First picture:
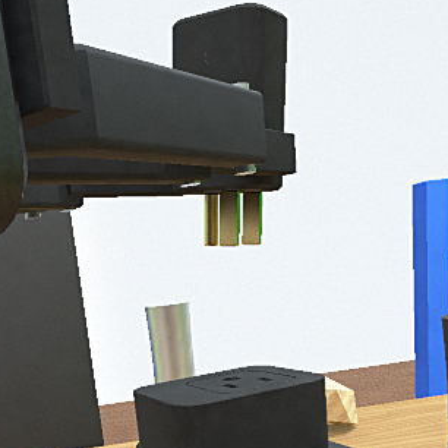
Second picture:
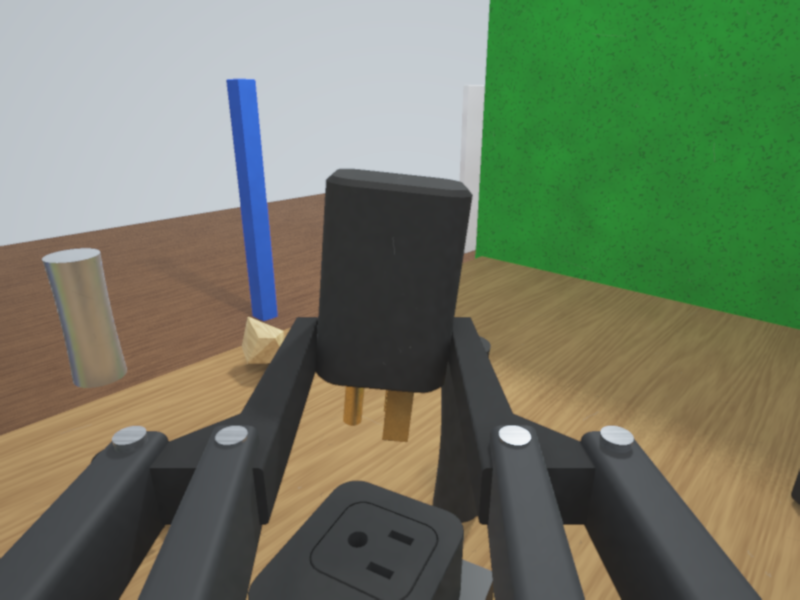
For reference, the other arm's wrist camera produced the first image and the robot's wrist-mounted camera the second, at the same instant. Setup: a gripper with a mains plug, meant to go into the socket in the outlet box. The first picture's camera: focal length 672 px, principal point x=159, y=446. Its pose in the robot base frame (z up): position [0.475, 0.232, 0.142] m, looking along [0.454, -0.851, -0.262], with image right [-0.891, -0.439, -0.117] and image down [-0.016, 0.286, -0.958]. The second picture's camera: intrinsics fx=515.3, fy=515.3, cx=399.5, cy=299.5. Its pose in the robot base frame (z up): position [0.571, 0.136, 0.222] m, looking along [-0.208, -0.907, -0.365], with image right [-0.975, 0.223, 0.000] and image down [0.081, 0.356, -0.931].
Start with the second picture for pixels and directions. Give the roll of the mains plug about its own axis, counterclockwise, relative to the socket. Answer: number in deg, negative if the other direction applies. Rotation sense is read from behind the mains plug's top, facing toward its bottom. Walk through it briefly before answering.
Across its bottom, its midline runs from x=343, y=421 to x=406, y=426
Matched to the socket, that would run from x=347, y=413 to x=403, y=434
So it's rolled about 27° counterclockwise
Final answer: 27
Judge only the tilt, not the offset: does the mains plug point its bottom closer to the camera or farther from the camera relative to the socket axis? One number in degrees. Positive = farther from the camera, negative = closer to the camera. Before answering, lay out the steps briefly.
Bottom at x=375, y=423
50 mm back along its center line: x=394, y=232
If it were straight, that would be at x=371, y=232
The difference has a component of 1.2 px farther from the camera
At about 1.1 px/mm, that's 1.2 / 1.1 = 1.1 mm
Its top leans asin(1.1 / 50) = 1° that way, so its bottom points closer to the camera
Final answer: -1
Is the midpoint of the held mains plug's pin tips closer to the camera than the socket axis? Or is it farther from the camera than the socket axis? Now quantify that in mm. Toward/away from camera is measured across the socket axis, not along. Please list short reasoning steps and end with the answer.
The second picture: bottom at x=375, y=423, socket at x=375, y=546
The first picture: bottom at x=226, y=245, socket at x=239, y=380
Let g be the gap along the axis, d the offset away from the second picture's camera, and s the offset to the right in the second picture
s ≈ 0.7 mm
In the second picture it looks 28.3 mm out along the axis: 0.68 g + 0.73 d = 28.3
In the first picture it looks 42.4 mm out along the axis: 0.98 g + 0.16 d - 0.09 s = 42.4
Solving: g = 43.6 mm, d = -1.9 mm
Final answer: closer, 1.9 mm
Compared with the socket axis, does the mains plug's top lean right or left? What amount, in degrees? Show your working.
Bottom at x=375, y=423
50 mm back along its center line: x=394, y=232
If it were straight, that would be at x=371, y=232
The difference has a component of 23.7 px right
At about 4.51 px/mm, that's 23.7 / 4.51 = 5.3 mm
Its top leans asin(5.3 / 50) = 6° that way, so its bottom points left
Final answer: right, 6°
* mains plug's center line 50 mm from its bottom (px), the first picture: x=228, y=66
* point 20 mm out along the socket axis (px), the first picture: x=234, y=320
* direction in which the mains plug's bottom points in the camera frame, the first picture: [0.02, 0.95, 0.31]
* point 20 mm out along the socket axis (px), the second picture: x=374, y=491
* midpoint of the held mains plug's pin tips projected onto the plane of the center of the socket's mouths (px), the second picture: x=377, y=551
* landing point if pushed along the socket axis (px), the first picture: x=238, y=382
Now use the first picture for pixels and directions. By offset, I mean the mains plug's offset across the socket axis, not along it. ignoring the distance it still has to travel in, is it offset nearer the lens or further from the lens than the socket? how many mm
nearer the lens, 1.9 mm
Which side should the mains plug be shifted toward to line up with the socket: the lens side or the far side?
the far side
